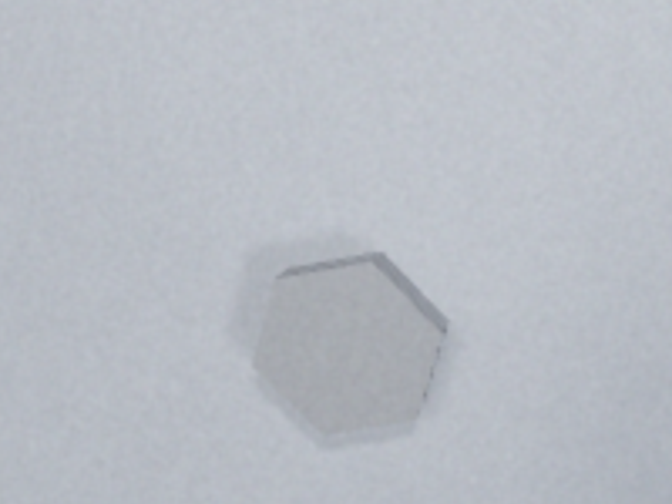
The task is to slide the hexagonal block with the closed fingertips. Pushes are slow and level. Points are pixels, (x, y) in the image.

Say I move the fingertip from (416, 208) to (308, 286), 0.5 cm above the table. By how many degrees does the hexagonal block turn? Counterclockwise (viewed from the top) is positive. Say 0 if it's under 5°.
44
